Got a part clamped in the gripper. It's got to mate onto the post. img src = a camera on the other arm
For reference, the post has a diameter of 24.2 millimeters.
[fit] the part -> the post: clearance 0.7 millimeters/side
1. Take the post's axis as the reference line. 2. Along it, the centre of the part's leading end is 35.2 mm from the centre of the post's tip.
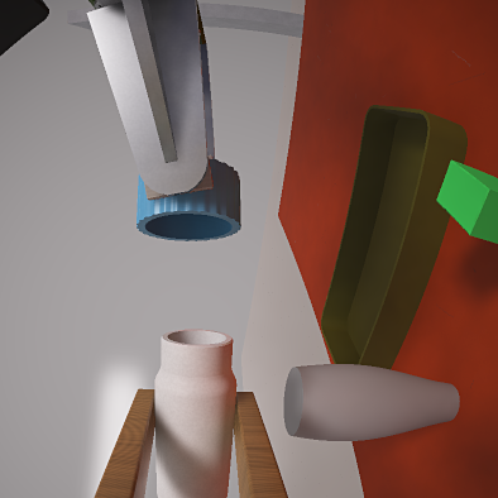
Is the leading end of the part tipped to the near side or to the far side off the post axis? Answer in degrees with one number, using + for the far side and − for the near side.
-13
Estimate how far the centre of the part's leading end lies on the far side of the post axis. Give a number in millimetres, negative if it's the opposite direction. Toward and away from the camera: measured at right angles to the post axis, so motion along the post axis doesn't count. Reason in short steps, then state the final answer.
Leading end at (188, 227), post at (197, 336)
Gap along the axis ≈ 35.2 mm
Pushed straight on, it lands at (186, 344)
Its miss has a component of 7.5 px to the near side
Scale that way ≈ 0.77 px/mm
Offset = 7.5 / 0.77 = 9.7 mm
=> -9.7
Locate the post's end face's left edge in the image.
(162, 336)
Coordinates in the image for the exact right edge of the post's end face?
(231, 337)
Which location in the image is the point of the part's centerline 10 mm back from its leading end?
(188, 196)
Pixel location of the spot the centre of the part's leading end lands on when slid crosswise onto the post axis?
(199, 230)
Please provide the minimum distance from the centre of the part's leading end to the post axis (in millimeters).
10.3
